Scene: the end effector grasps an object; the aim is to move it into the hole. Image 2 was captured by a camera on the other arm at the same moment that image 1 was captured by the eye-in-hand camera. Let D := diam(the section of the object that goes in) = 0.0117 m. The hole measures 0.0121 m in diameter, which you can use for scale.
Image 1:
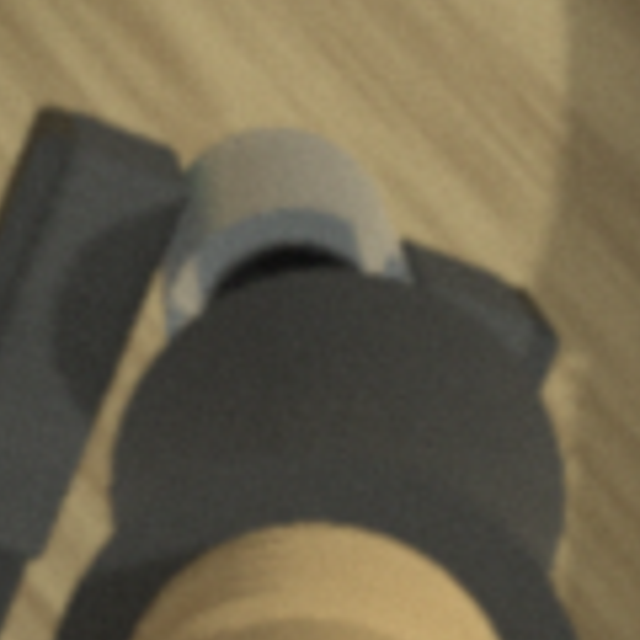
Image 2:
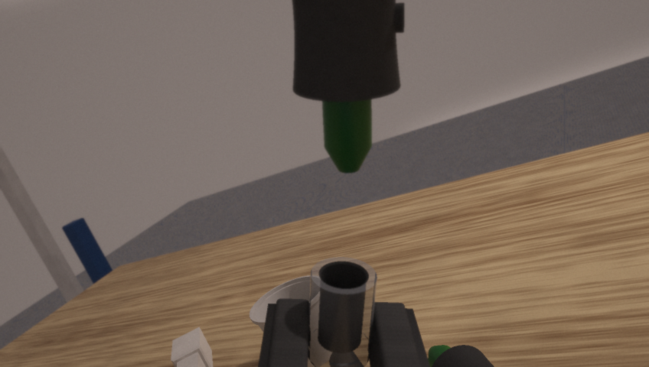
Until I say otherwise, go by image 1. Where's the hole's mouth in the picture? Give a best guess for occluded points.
(292, 333)
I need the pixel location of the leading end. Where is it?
(345, 385)
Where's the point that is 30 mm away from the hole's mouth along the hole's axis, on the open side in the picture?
(321, 467)
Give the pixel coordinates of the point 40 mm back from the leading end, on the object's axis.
(325, 611)
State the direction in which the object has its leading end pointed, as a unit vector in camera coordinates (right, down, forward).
[0.08, -0.14, 0.99]
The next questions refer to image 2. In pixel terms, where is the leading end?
(348, 168)
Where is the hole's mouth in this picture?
(343, 274)
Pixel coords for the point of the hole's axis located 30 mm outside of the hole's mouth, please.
(351, 168)
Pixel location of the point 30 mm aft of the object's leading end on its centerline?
(345, 46)
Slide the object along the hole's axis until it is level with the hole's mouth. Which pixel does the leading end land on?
(342, 264)
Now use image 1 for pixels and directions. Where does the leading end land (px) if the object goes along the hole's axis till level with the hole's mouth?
(316, 269)
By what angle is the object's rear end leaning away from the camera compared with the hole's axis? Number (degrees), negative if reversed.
-1
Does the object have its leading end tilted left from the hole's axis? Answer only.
No
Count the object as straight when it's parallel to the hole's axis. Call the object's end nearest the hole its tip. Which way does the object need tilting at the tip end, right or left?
Left
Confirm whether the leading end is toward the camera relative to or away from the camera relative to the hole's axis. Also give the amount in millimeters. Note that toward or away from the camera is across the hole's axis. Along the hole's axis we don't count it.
Toward, 4.0 mm
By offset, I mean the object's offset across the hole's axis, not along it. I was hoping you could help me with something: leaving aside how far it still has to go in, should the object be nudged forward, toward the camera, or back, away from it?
back
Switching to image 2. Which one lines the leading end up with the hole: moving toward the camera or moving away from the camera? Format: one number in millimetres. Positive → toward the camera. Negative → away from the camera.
+4.7
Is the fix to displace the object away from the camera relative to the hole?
No
